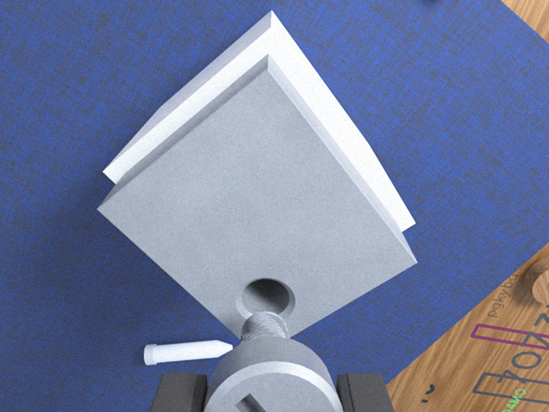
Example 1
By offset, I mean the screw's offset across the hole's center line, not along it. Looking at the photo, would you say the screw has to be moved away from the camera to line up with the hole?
No

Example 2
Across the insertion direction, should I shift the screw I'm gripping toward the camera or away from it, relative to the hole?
I should shift it toward the camera.

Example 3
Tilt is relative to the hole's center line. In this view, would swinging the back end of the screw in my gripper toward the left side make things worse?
No

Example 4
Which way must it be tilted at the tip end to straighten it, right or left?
right

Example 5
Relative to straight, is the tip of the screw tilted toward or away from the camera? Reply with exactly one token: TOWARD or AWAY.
AWAY

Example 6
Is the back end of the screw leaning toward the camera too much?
Yes
